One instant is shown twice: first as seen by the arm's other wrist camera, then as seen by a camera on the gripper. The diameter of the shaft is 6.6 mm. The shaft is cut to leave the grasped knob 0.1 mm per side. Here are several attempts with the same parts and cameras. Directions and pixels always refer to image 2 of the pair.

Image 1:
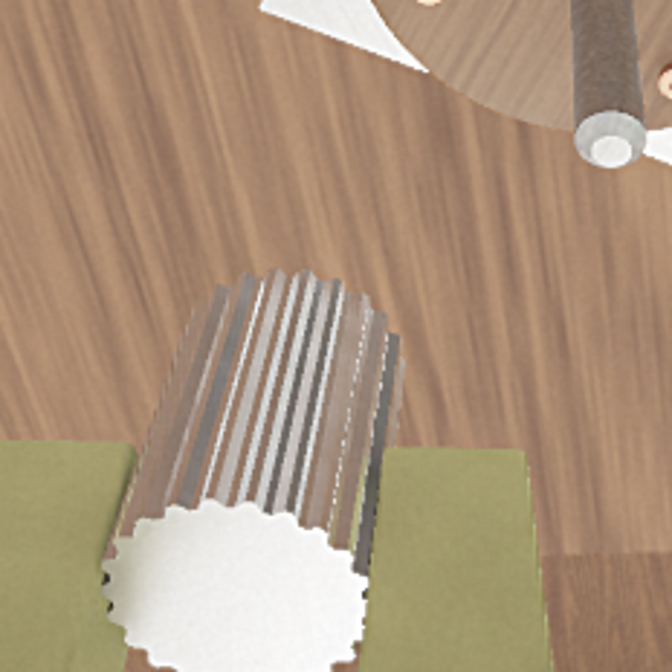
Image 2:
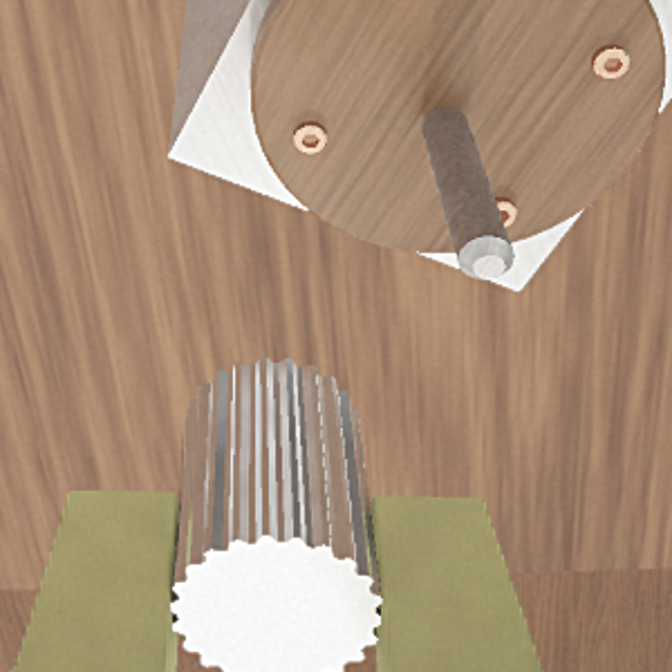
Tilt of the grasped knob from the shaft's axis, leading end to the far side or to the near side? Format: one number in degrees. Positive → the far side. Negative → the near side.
4

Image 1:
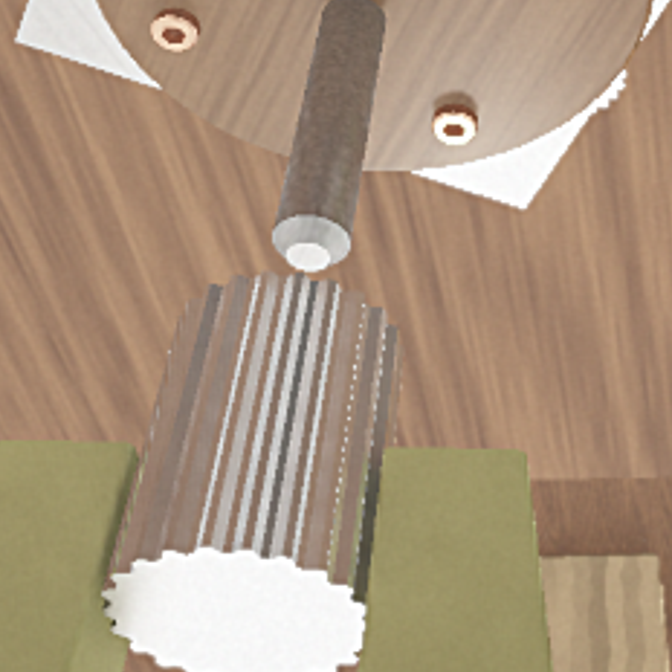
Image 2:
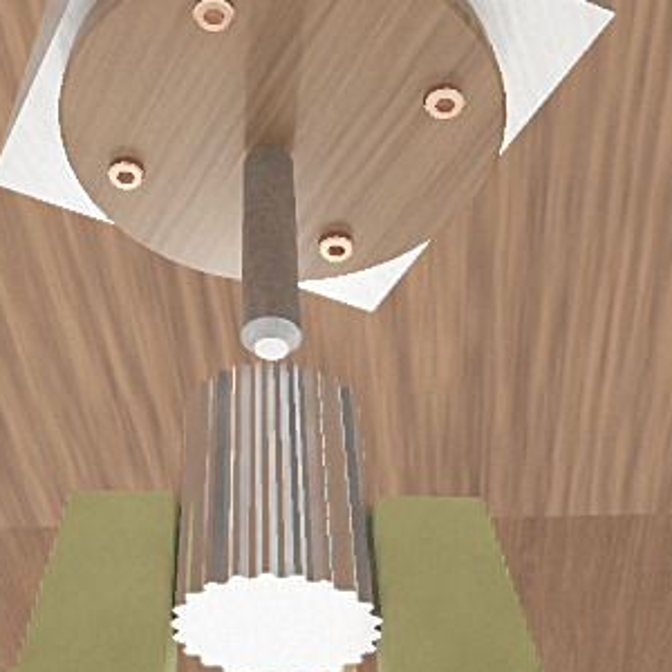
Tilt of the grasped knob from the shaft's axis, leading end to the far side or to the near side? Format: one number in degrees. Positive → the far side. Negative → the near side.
0

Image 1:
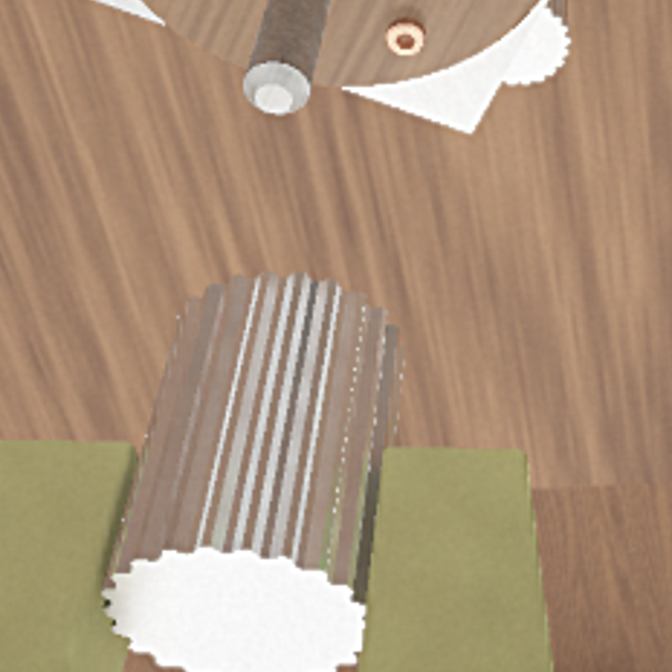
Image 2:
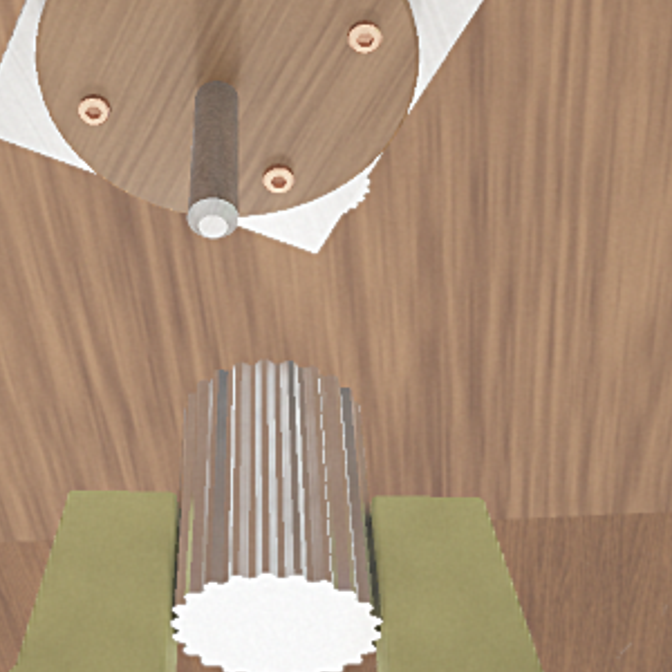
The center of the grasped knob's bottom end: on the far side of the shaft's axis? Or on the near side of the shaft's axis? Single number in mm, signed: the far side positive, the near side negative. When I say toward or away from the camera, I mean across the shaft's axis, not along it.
-0.7
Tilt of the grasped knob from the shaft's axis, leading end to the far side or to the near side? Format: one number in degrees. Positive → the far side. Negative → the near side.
-5

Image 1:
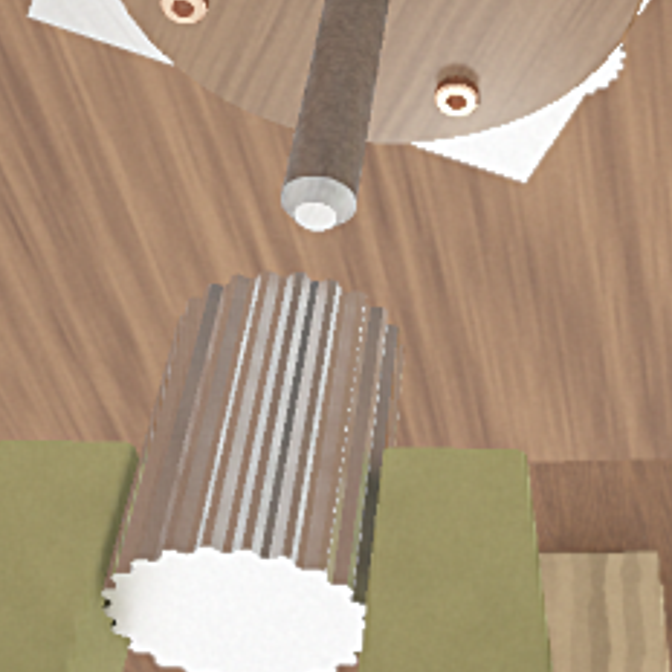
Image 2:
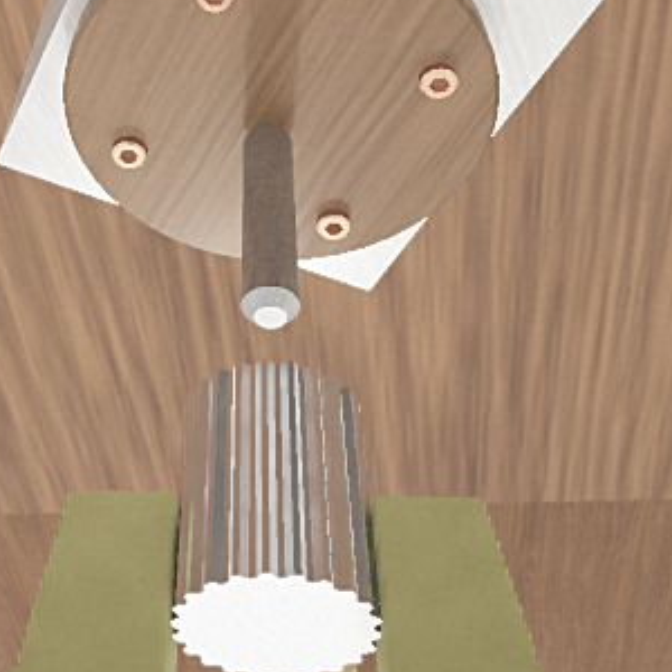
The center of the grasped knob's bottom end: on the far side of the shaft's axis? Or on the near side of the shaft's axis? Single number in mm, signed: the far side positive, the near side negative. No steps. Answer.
0.0
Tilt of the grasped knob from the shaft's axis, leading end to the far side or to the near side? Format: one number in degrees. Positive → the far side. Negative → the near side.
0

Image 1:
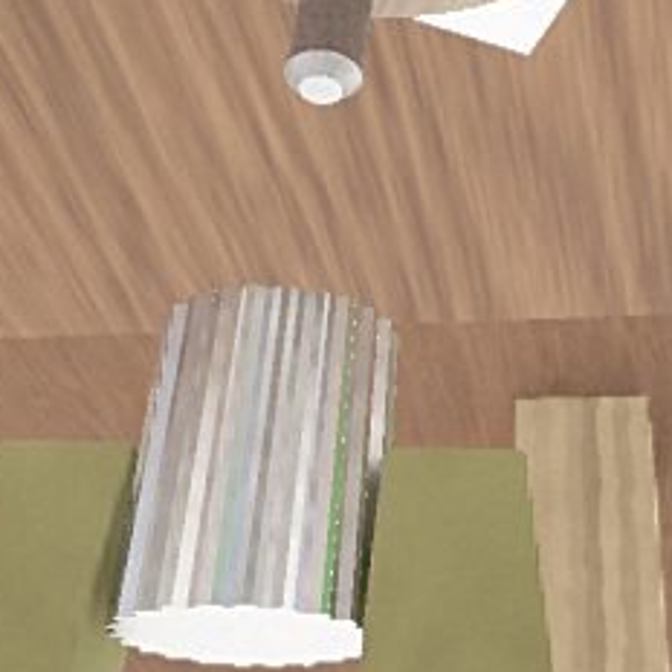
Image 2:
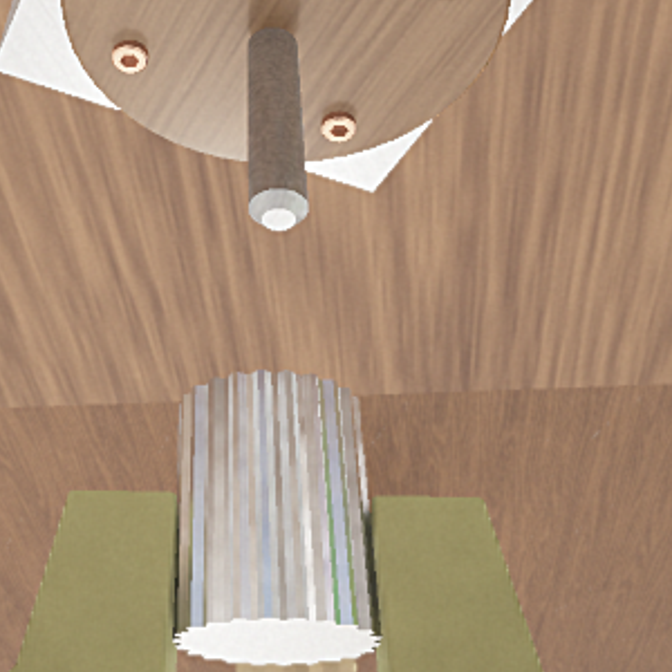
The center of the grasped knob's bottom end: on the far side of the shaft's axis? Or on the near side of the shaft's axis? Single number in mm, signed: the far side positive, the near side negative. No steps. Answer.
7.0
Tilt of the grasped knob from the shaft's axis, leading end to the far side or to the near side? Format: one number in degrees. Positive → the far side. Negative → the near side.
-8
